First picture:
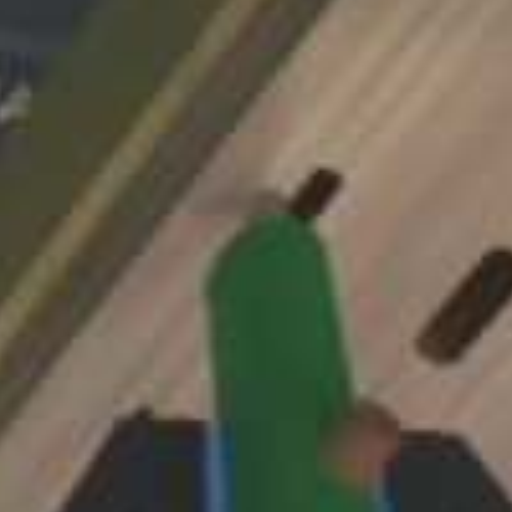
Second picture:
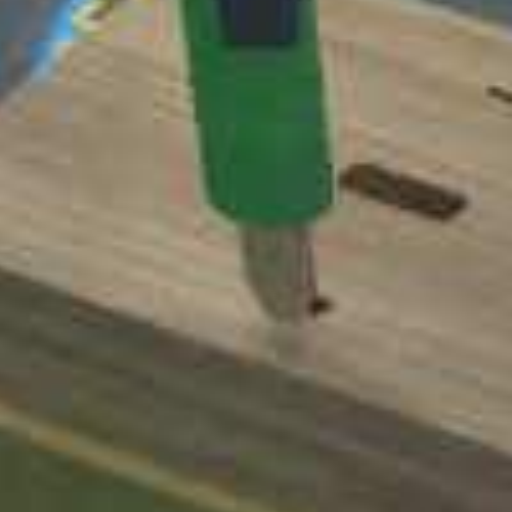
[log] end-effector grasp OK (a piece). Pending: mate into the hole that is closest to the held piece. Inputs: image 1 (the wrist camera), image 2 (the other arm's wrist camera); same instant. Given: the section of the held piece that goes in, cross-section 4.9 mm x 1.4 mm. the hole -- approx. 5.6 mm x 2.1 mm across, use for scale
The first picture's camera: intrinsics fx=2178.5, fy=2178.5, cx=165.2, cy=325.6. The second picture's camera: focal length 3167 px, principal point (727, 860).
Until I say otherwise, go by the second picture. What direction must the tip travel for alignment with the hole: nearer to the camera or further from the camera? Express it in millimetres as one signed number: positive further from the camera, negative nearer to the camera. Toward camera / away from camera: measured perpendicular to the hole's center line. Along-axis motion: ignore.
3.2

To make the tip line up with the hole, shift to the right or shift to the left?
right

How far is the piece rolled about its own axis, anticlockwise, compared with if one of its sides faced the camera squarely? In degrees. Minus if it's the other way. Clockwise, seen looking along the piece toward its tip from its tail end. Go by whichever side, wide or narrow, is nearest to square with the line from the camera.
-34
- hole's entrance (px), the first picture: (307, 206)
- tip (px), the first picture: (257, 203)
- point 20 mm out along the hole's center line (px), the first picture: (336, 370)
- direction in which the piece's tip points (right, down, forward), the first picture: [-0.02, -0.50, 0.86]
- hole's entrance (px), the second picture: (292, 295)
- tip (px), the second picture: (284, 319)
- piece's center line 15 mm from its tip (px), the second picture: (261, 123)
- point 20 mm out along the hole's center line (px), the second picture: (262, 31)
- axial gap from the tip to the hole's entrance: 0.6 mm
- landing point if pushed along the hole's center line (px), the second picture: (285, 326)
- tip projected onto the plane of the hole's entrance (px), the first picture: (256, 199)
